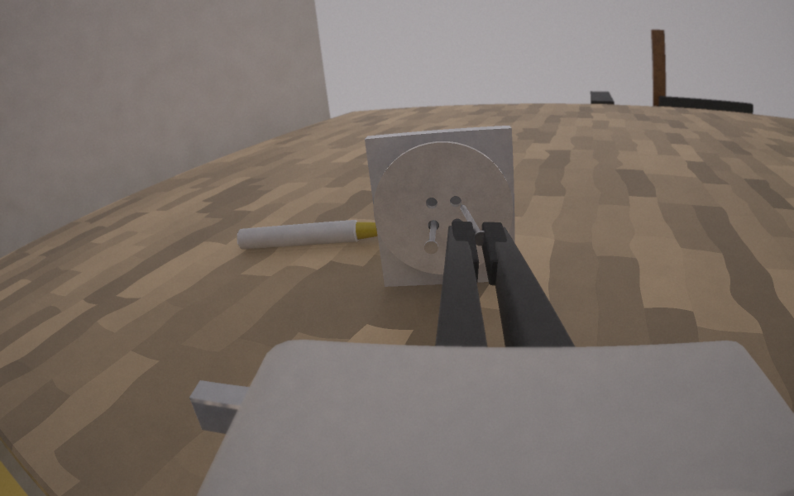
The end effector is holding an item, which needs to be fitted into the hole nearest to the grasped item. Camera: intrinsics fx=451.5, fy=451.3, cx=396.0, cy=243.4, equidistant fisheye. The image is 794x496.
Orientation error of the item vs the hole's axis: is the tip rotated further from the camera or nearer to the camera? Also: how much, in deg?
1.4° nearer
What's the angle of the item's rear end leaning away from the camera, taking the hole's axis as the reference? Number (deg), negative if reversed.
1.4
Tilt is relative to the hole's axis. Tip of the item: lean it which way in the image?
Right
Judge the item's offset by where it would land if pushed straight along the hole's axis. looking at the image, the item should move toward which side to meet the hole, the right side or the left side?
the left side
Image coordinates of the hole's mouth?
(455, 201)
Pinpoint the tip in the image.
(461, 204)
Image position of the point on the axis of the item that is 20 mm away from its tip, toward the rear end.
(472, 224)
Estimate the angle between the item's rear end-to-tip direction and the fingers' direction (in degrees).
8.7
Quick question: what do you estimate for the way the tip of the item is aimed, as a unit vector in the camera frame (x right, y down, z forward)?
[-0.06, -0.41, 0.91]
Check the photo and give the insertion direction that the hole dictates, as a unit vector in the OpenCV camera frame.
[0.12, -0.40, 0.91]
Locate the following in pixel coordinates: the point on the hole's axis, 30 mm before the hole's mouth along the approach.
(456, 230)
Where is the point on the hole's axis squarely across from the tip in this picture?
(455, 203)
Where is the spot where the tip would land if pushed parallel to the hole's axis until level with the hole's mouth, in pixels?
(461, 203)
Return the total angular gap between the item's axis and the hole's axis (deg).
10.3
